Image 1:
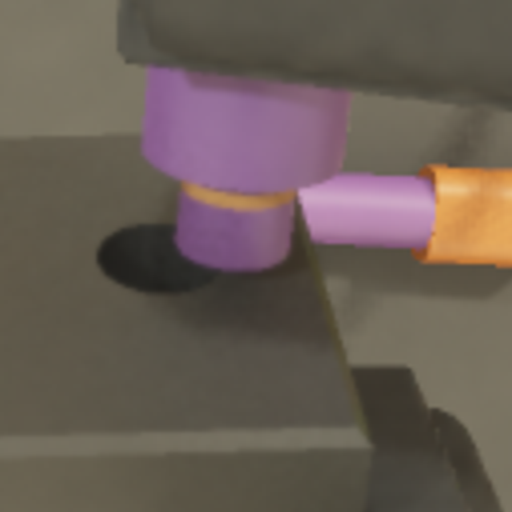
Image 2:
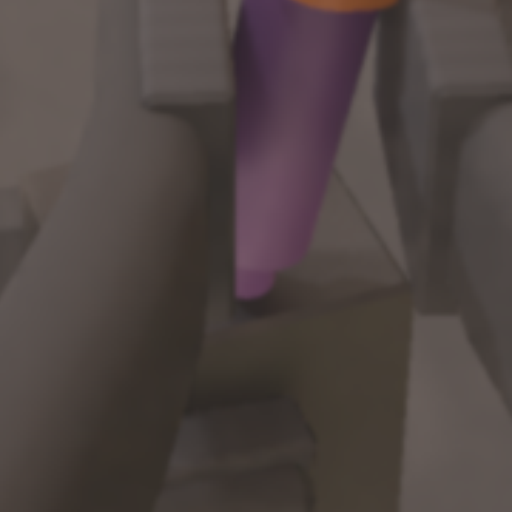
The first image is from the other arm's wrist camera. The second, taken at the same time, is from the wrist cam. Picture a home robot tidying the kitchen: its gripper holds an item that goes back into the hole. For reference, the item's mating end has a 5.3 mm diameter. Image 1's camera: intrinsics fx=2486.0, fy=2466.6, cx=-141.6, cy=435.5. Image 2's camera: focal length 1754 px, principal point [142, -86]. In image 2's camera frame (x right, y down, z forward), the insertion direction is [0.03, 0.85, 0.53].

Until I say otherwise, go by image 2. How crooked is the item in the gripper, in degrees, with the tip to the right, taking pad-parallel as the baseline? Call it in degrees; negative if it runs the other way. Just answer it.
-11
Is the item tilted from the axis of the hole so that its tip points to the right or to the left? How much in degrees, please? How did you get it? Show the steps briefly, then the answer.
Tip at [240, 275]
20 mm back along its center line: [291, 73]
If it were straight, that would be at [240, 72]
The difference has a component of 51.4 px to the right
At about 13.68 px/mm, that's 51.4 / 13.68 = 3.8 mm
Its tail end leans asin(3.8 / 20) = 11° that way, so its tip points to the left
So: Left, 11°
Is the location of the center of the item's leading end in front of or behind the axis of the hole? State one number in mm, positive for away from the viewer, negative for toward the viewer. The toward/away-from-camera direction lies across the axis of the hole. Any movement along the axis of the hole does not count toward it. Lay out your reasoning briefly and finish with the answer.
Image 2: tip at [240, 275], hole at [239, 256]
Image 1: tip at [231, 248], hole at [159, 258]
Let g be the gap along the axis, d the offset away from image 2's camera, and s the offset to the right in image 2
s ≈ 0.1 mm
In image 2 it looks -1.4 mm out along the axis: 0.73 g + 0.68 d = -1.4
In image 1 it looks 3.4 mm across the axis (right is positive): -0.98 d + 0.21 s = 3.4
Solving: g = 1.3 mm, d = -3.4 mm
So: -3.4
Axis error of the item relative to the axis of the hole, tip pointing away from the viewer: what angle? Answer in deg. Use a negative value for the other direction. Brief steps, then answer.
If it were straight, the item would be seen about 47° from end-on
It's seen about 49° from end-on
Its tail end leans 49 - 47 = 2° away from the viewer, so its tip points toward the viewer
So: -2
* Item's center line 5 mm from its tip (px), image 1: [242, 150]
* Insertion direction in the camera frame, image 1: [0.02, 0.78, 0.62]
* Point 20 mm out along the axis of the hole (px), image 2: [239, 58]
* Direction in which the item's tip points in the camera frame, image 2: [-0.16, 0.84, 0.51]
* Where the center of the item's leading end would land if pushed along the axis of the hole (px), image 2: [240, 286]
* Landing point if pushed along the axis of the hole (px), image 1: [230, 269]
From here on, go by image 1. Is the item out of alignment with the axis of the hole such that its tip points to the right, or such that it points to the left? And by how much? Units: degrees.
Left, 1°
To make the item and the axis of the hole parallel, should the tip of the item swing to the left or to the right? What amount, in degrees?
Right, 1°
